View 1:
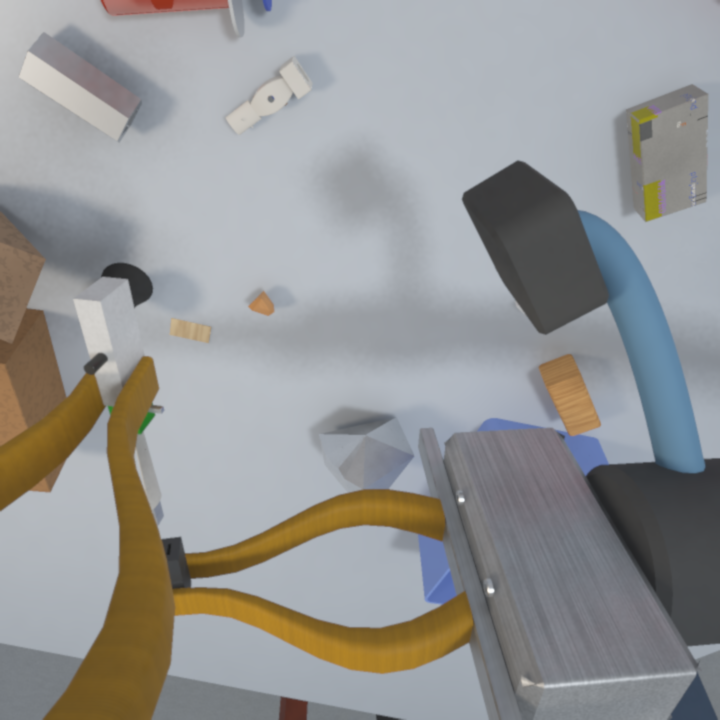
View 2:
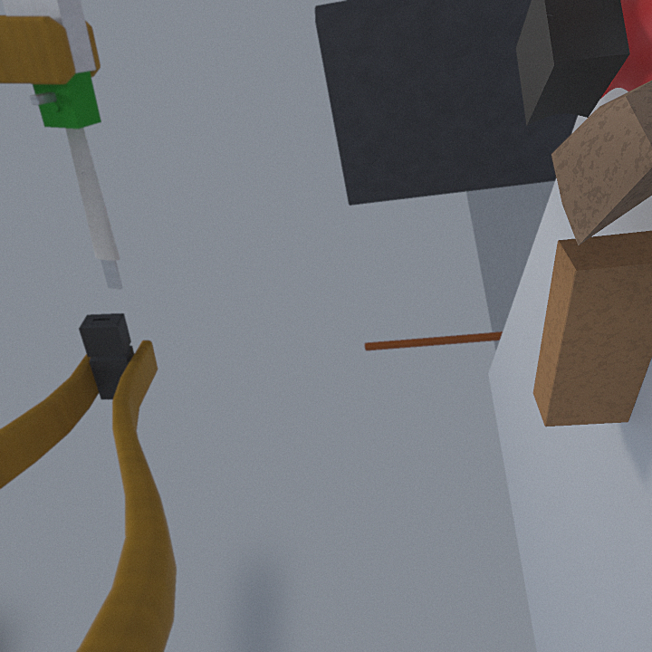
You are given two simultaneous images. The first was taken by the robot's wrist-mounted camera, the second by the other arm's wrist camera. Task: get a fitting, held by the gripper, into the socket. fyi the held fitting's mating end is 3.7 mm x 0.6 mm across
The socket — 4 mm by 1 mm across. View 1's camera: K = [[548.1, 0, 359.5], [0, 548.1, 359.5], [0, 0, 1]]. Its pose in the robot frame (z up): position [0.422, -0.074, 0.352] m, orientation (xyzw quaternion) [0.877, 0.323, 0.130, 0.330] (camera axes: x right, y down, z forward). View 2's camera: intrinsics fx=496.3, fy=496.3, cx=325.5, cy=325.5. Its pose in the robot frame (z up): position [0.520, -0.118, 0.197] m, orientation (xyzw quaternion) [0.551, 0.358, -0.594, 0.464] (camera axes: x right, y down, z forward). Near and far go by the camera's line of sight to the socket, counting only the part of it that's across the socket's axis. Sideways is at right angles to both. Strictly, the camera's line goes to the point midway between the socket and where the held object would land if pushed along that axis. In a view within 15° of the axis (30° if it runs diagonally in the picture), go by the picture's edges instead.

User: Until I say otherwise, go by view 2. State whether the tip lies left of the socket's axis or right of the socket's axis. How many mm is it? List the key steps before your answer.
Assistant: Tip at x=115, y=288, socket at x=101, y=319
Gap along the axis ≈ 7.5 mm
Pushed straight in, it lands at x=122, y=314
Its miss has a component of 21.3 px right
Scale that way ≈ 4.4 px/mm
Offset = 21.3 / 4.4 = 4.8 mm
Answer: 4.8 mm right
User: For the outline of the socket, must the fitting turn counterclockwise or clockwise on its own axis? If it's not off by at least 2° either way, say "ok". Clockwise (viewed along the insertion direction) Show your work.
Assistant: Across its tip, its midline runs from x=108, y=287 to x=122, y=289
Matched to the socket, that would run from x=107, y=288 to x=123, y=287
So it's rolled about 20° clockwise
Answer: Counterclockwise
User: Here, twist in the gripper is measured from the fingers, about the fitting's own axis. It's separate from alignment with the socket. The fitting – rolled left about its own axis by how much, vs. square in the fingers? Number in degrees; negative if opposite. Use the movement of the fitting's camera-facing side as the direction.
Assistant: +10
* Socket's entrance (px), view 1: x=168, y=549
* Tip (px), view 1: x=160, y=520
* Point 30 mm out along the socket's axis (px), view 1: x=150, y=475
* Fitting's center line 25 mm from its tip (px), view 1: x=144, y=457
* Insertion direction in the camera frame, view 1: [-0.03, 0.84, 0.55]
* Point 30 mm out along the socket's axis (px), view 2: x=67, y=199
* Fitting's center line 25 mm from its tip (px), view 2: x=88, y=184
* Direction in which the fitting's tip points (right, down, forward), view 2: [0.00, 0.84, 0.54]
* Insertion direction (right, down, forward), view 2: [0.00, 0.84, 0.54]
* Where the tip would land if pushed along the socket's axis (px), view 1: x=164, y=537
